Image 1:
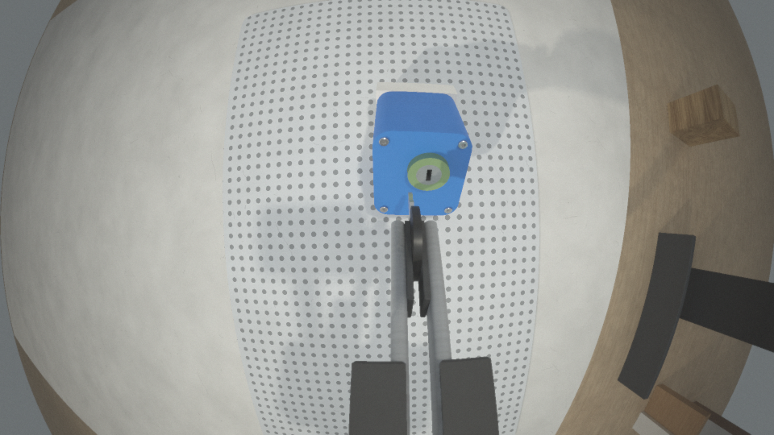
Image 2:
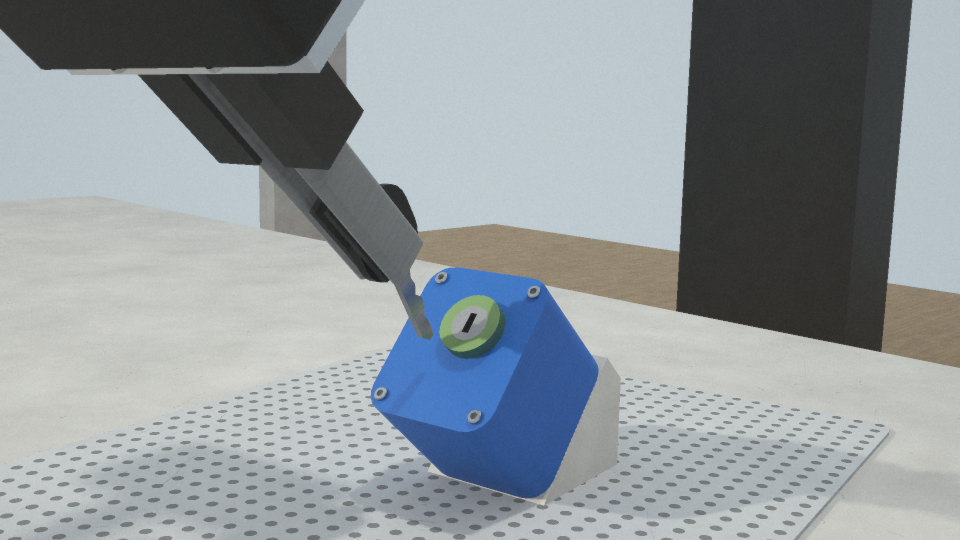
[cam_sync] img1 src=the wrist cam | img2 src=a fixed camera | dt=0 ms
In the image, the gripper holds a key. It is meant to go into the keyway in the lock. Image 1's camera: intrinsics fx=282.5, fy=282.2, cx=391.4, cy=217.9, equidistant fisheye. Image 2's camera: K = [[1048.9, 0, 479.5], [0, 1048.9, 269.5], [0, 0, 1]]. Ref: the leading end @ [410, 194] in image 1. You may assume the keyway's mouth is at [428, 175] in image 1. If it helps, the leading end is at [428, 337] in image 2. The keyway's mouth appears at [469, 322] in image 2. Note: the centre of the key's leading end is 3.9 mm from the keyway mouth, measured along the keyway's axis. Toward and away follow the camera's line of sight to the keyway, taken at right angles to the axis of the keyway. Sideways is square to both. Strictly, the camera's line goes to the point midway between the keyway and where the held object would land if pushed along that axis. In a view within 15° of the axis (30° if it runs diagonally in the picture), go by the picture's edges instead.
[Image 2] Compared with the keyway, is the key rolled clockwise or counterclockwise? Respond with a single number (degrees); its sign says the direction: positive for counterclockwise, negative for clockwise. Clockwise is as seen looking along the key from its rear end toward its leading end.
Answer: 1

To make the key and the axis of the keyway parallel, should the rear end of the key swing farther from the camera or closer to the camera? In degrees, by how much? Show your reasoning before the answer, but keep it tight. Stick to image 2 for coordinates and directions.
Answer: Leading end at [428, 337]
20 mm back along its center line: [407, 288]
If it were straight, that would be at [399, 302]
The difference has a component of 7.0 px farther from the camera
At about 2.24 px/mm, that's 7.0 / 2.24 = 3.1 mm
Its rear end leans asin(3.1 / 20) = 9° that way, so its leading end points closer to the camera
So: 9° closer

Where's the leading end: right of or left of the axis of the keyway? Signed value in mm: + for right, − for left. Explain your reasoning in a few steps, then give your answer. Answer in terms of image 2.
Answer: Leading end at [428, 337], keyway at [469, 322]
Gap along the axis ≈ 3.9 mm
Pushed straight in, it lands at [434, 343]
Its miss has a component of 40.1 px left
Scale that way ≈ 3.13 px/mm
Offset = 40.1 / 3.13 = 12.8 mm
So: -12.8

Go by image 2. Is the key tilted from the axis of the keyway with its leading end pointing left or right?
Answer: Left

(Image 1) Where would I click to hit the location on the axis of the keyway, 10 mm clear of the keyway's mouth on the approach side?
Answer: [430, 188]

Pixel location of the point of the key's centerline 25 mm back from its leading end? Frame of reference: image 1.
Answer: [412, 220]

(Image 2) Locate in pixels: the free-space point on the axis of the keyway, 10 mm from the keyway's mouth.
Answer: [455, 305]

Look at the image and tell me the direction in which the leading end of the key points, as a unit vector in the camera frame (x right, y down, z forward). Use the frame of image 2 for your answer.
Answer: [0.30, 0.78, 0.55]

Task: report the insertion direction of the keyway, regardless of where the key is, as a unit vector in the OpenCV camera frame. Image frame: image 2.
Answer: [0.42, 0.57, 0.70]

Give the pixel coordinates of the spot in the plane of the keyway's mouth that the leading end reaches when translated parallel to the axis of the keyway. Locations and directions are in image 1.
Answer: [409, 188]

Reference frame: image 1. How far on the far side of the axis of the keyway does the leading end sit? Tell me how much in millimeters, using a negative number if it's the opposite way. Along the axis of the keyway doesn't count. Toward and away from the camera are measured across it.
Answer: 7.9

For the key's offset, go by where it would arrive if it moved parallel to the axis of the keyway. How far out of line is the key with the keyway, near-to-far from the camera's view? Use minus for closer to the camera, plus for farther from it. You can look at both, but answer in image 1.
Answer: +7.9 mm

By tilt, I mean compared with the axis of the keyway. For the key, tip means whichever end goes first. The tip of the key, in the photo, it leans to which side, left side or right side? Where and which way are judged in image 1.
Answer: left

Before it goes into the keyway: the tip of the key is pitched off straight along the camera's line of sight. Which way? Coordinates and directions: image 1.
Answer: Away from the lens

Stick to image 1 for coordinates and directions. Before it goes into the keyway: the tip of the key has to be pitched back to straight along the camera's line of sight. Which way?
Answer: Toward the lens

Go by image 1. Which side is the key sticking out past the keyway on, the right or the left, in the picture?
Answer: left

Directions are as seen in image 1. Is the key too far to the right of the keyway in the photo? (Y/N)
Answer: N
